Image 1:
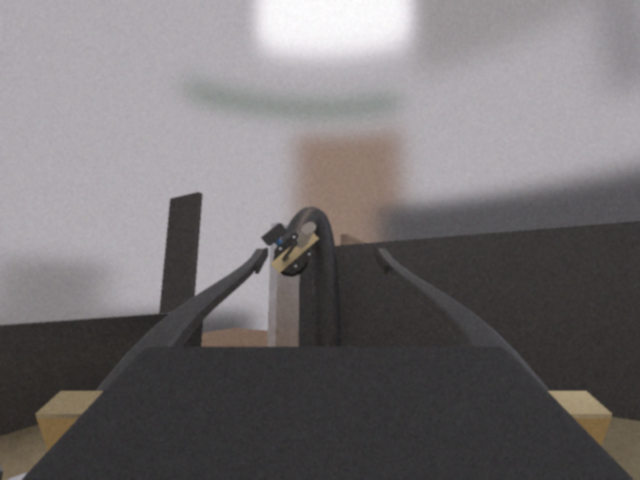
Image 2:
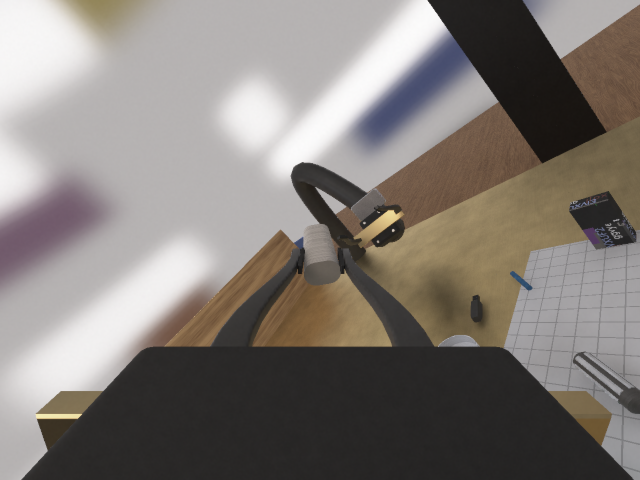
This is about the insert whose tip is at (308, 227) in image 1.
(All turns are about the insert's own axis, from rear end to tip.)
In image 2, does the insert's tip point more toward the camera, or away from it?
away
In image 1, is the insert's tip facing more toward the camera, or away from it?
toward
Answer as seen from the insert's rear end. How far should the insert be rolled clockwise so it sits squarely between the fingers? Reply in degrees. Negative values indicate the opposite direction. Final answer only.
+9
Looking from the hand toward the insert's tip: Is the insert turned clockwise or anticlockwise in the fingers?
anticlockwise
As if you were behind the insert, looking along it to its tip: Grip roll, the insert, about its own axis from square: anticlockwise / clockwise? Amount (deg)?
9° anticlockwise
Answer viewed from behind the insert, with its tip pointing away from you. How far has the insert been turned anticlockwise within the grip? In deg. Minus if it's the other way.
+9
